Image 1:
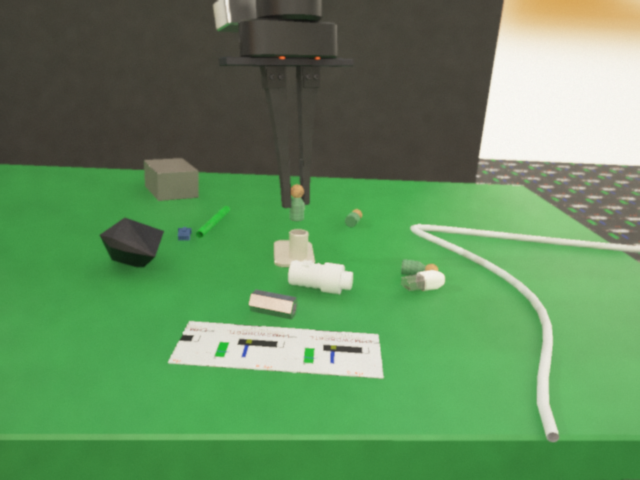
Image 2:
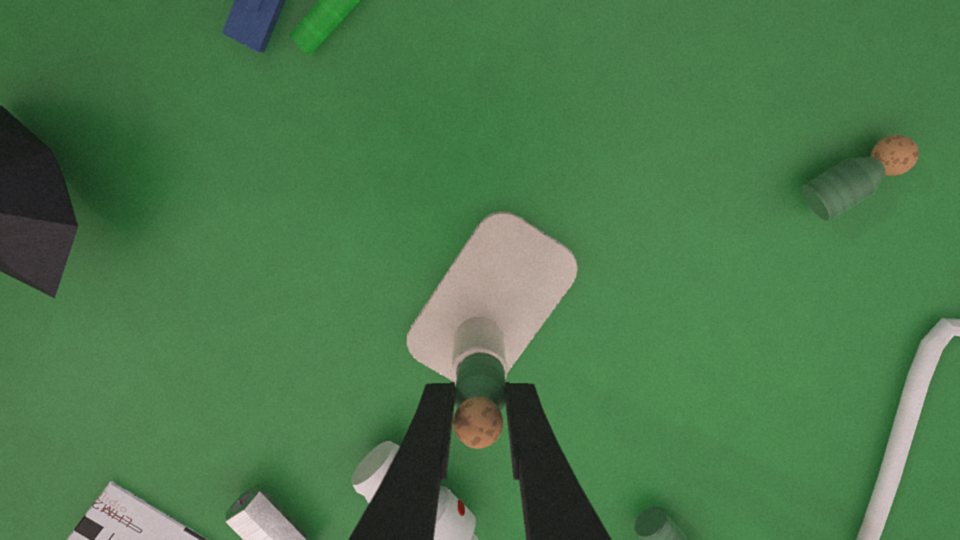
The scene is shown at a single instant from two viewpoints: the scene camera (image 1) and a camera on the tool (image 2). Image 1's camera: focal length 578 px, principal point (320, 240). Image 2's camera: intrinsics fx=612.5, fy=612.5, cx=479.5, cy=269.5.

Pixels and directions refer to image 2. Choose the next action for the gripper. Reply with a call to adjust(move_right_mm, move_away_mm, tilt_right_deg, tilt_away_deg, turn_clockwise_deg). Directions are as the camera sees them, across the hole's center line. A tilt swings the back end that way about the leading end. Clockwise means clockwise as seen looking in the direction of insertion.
adjust(-0.7, 5.1, 2, 1, 0)
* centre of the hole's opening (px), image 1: (299, 232)
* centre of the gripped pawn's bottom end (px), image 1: (296, 219)
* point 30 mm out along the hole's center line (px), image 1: (300, 198)
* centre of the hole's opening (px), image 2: (478, 372)
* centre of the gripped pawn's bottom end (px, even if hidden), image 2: (481, 373)
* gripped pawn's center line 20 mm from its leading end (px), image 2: (478, 412)
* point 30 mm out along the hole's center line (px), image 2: (479, 431)
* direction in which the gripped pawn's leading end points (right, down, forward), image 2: [0.03, -0.29, 0.96]
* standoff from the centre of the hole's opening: 10.4 mm
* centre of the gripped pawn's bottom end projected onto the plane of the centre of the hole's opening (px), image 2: (481, 356)
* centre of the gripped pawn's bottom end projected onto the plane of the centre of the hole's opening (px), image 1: (296, 230)
